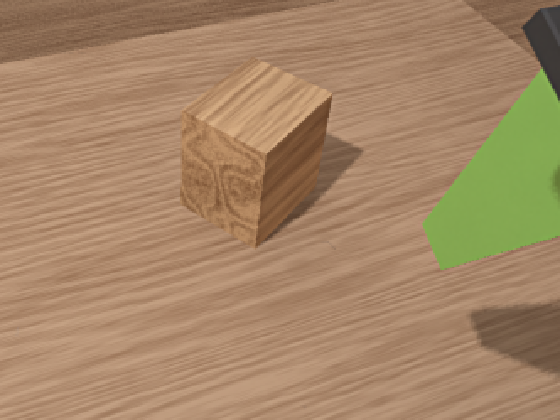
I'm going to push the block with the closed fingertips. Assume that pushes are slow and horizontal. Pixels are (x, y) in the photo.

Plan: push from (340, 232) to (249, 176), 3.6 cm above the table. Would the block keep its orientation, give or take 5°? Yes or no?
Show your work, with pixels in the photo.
In the photo, it goes mostly left.
The center of mass is at (253, 151). Projected to the push's height, it's at (254, 143).
The push's line passes below the center of mass.
Pushing left, below the center of mass, turns it clockwise.
Answer: No
